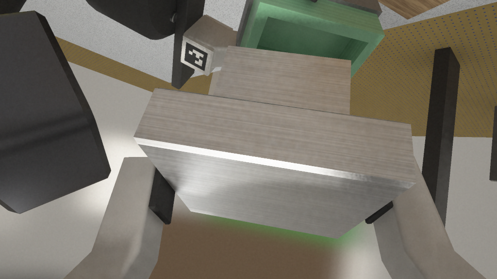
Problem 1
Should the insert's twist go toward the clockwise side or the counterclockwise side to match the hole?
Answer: clockwise
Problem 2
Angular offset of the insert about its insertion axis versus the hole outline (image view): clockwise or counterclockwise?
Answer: counterclockwise
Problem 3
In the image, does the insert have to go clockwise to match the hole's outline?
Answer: Yes.
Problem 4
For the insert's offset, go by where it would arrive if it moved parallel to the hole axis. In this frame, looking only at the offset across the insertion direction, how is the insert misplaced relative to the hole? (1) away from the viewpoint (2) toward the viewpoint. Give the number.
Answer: 2
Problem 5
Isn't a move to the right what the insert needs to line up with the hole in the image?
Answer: Yes
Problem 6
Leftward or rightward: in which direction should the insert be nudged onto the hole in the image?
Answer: Rightward
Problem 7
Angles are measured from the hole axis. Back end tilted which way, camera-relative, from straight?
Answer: Away from the camera.
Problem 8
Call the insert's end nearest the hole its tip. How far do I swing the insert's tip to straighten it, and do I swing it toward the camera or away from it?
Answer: 2.0°, away from the camera
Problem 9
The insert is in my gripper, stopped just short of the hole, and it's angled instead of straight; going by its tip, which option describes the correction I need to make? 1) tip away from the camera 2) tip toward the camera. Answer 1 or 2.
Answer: 1
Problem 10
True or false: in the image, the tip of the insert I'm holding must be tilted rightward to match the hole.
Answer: False
